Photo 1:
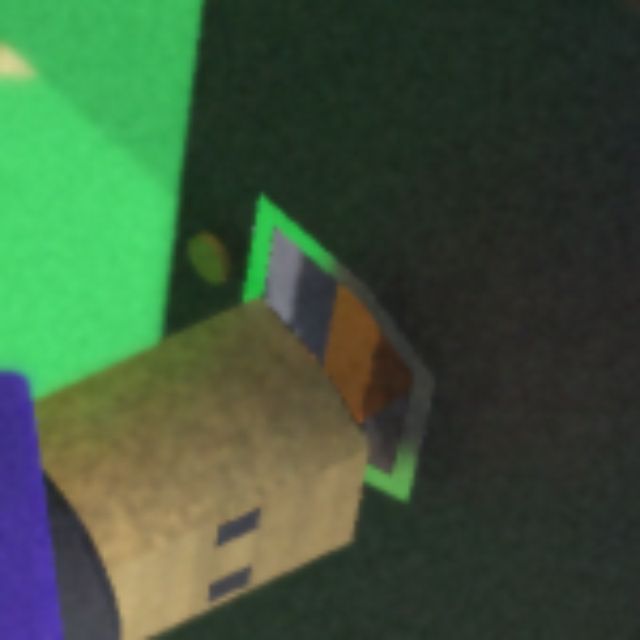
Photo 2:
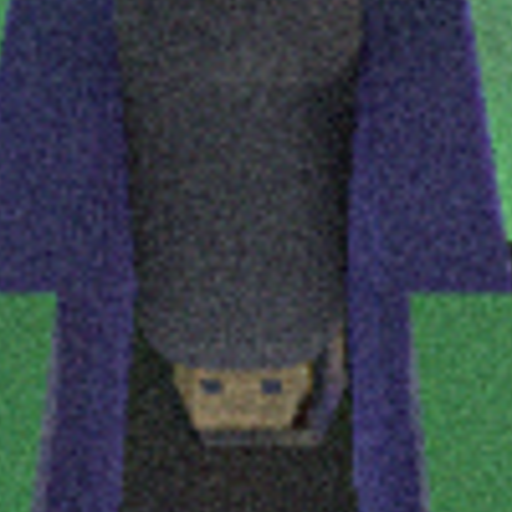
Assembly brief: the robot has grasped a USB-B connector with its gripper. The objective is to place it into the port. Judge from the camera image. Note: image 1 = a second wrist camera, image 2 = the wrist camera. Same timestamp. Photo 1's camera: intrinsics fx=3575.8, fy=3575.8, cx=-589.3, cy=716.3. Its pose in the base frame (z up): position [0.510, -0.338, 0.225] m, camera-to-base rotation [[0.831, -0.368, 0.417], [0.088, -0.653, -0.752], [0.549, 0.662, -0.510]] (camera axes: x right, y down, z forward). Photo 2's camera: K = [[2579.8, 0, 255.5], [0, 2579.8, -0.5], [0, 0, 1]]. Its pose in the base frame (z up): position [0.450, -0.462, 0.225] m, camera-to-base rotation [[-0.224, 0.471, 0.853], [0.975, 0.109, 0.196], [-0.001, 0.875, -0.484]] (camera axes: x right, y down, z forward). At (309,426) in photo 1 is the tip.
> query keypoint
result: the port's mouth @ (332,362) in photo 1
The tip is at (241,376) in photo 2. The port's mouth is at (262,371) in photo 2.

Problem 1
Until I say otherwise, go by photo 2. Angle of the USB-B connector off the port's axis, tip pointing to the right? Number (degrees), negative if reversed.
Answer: +1
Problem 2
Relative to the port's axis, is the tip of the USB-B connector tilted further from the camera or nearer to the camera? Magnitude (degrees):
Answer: 8° nearer
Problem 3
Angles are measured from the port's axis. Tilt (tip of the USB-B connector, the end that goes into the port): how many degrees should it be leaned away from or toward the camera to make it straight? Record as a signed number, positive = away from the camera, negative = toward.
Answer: 8°
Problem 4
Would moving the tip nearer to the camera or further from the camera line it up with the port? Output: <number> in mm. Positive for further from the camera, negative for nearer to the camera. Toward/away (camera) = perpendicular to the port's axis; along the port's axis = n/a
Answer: +1.1
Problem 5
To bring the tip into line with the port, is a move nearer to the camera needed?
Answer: no
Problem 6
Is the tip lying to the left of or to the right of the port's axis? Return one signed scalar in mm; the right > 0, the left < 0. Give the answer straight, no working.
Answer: -1.3
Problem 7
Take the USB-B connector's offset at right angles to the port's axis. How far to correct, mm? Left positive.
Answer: -1.3 mm
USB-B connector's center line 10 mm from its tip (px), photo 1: (79,534)
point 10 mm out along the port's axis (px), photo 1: (124,490)
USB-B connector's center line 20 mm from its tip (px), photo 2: (240,205)
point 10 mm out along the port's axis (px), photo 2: (264,311)
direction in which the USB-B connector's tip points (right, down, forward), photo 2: [0.00, 0.60, 0.80]
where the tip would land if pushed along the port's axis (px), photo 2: (241,387)
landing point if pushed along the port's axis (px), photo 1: (348,402)
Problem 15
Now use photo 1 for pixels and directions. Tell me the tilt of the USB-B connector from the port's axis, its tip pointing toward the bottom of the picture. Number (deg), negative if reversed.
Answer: +6
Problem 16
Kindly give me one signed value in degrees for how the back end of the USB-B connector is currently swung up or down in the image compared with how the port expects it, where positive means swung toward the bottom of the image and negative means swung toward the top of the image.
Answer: -6°
